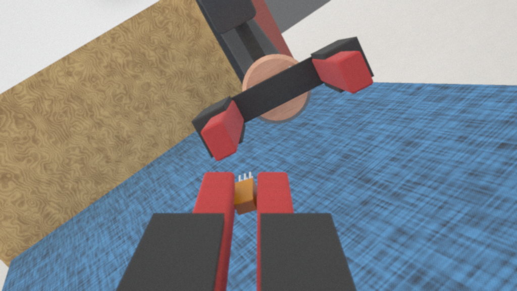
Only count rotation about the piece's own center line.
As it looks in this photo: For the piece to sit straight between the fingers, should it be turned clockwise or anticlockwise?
clockwise
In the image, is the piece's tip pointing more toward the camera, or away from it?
away
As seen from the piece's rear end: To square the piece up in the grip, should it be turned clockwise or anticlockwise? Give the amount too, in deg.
clockwise, 20 degrees
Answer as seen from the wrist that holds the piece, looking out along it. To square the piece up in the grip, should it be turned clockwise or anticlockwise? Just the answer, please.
clockwise
